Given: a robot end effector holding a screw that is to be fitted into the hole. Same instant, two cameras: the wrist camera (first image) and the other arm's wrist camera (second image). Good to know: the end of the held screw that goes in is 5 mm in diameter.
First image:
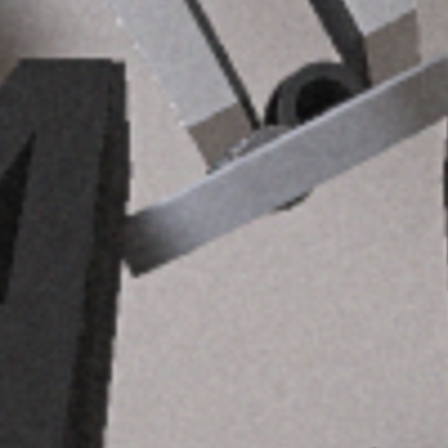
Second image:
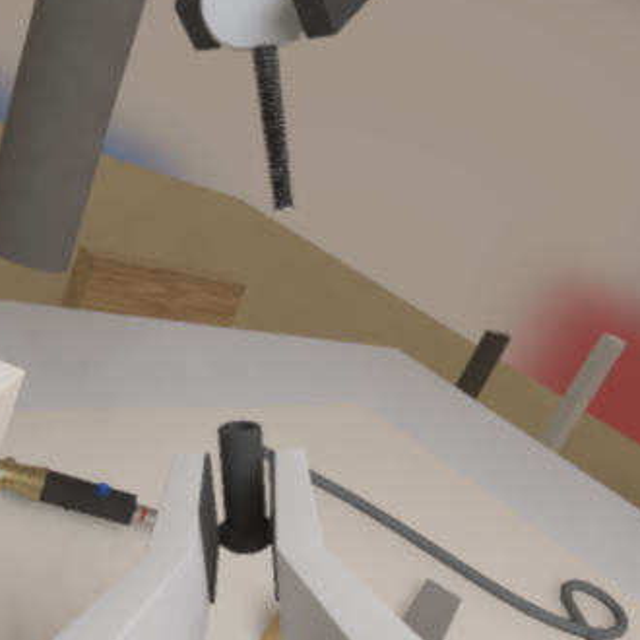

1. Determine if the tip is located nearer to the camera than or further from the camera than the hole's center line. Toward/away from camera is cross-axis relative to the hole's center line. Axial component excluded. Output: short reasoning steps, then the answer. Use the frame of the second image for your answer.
Tip at (284,210), hole at (239,426)
Gap along the axis ≈ 41.3 mm
Pushed straight in, it lands at (292,418)
Its miss has a component of 5.7 px further from the camera
Scale that way ≈ 1.53 px/mm
Offset = 5.7 / 1.53 = 3.7 mm
So: further

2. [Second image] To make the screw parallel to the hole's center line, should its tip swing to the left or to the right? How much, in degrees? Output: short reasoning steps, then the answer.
Tip at (284,210)
30 mm back along its center line: (262,34)
If it were straight, that would be at (276,32)
The difference has a component of 13.9 px to the left
At about 5.66 px/mm, that's 13.9 / 5.66 = 2.5 mm
Its rear end leans asin(2.5 / 30) = 5° that way, so its tip points to the right
So: left, 5°

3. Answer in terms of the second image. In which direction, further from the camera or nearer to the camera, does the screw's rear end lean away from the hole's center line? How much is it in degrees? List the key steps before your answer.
Tip at (284,210)
30 mm back along its center line: (262,34)
If it were straight, that would be at (276,32)
The difference has a component of 1.4 px further from the camera
At about 0.9 px/mm, that's 1.4 / 0.9 = 1.6 mm
Its rear end leans asin(1.6 / 30) = 3° that way, so its tip points nearer to the camera
So: further, 3°
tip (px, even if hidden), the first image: (237,182)
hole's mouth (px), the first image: (324,106)
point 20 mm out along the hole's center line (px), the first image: (332,89)
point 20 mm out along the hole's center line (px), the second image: (233,328)
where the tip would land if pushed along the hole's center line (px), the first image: (244,196)

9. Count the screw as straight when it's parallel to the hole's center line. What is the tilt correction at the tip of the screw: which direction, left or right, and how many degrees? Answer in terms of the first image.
Right, 5°

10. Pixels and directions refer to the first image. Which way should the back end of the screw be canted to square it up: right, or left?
It should be canted left.
